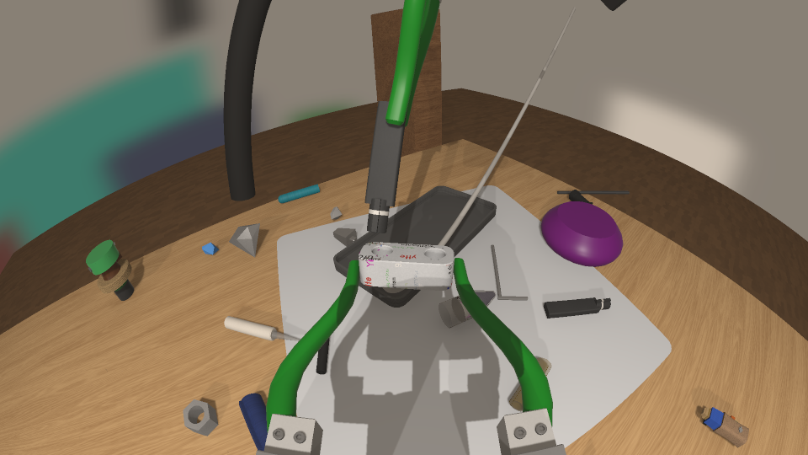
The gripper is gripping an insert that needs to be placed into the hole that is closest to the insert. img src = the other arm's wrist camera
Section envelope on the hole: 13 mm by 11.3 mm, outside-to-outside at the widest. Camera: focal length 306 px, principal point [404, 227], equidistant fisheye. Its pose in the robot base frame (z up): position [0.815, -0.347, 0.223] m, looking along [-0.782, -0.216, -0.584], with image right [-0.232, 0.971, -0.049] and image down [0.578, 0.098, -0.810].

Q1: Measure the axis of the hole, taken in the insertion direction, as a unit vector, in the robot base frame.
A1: [0.22, 0.00, -0.97]
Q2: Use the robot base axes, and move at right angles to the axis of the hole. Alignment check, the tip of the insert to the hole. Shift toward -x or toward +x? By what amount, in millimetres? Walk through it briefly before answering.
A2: Move to the right ≈ 2.8 mm, along [-0.32, 0.95, -0.07]
Move away from the viewer ≈ -1.9 mm, along [-0.92, -0.32, -0.21]
x: 2.8 × -0.32 + -1.9 × -0.92 = 0.9 mm
=> 0.9 mm +x
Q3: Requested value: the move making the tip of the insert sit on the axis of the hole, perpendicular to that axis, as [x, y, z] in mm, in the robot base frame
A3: [0.9, 3.2, 0.2]
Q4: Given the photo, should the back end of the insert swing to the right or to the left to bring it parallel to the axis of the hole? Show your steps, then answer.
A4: Tip at [376, 231]
50 mm back along its center line: [388, 140]
If it were straight, that would be at [373, 138]
The difference has a component of 14.7 px to the right
At about 1.94 px/mm, that's 14.7 / 1.94 = 7.6 mm
Its back end leans asin(7.6 / 50) = 9° that way, so its tip points to the left
=> Left
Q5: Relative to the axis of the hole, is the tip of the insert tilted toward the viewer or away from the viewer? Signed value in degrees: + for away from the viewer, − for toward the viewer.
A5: -18
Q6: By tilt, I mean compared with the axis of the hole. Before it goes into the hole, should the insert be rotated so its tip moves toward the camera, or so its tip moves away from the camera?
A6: It should be rotated so its tip moves away from the camera.
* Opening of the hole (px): [382, 250]
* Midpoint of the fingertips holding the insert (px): [396, 125]
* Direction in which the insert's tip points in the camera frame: [-0.12, 0.99, 0.08]
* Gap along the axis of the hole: 10.4 mm
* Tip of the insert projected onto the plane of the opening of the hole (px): [377, 248]
